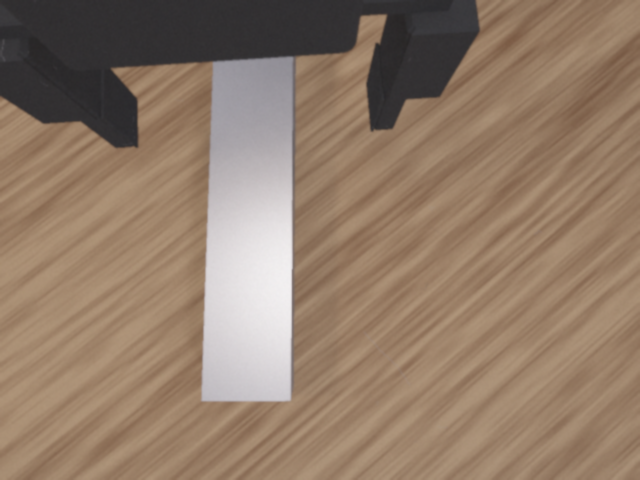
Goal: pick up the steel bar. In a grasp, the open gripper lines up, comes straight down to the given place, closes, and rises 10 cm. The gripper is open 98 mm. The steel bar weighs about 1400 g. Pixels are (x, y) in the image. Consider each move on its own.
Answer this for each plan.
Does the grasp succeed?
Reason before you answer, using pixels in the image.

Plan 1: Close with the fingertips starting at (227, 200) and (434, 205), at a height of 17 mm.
Way in: a finger hits the steel bar at (218, 218).
Answer: No.

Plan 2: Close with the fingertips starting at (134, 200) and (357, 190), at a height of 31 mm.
Way in: clear.
Between the pads: nothing. They close 2 mm short of it.
Answer: No.

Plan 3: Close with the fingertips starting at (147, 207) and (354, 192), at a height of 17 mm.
Way in: clear.
The fingers overlap it by 12 mm from their tips.
Width at the pads: 38 mm
Once gripped, the pads press on it head-on.
Weight: about 1400 g
Center of mass: (254, 202), 1 mm horizontally from the middle of where it's gripped
The pads can hold that.
Answer: Yes.
